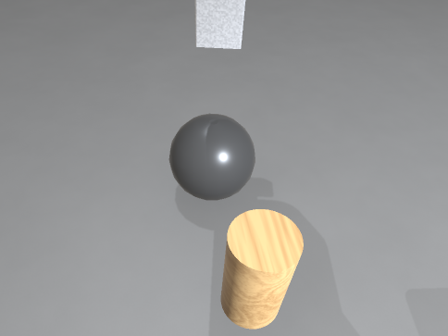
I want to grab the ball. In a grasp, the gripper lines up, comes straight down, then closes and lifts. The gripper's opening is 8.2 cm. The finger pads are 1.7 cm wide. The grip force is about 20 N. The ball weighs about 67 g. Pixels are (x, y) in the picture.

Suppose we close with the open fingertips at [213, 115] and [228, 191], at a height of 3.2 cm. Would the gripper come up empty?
No.
